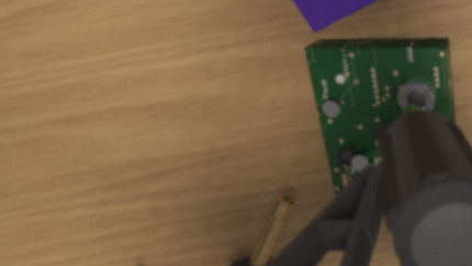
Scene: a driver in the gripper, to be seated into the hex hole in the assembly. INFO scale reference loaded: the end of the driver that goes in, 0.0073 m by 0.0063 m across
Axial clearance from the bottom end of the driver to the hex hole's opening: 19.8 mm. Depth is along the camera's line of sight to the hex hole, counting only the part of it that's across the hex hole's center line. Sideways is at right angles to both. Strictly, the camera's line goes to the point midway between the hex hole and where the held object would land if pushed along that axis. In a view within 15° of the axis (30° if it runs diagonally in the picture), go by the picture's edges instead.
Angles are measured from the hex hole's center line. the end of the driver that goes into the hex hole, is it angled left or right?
left

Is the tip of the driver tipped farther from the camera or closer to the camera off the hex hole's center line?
farther

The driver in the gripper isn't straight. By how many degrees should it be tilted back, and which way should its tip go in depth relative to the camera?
10°, tip toward the camera

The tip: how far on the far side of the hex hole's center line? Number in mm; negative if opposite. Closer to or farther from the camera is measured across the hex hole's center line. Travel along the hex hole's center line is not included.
-1

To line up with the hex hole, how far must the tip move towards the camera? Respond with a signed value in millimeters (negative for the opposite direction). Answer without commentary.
-1
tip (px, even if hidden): (412, 112)
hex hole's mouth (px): (416, 100)
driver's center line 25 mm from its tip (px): (417, 128)
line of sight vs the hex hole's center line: 17°
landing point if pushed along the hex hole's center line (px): (418, 98)
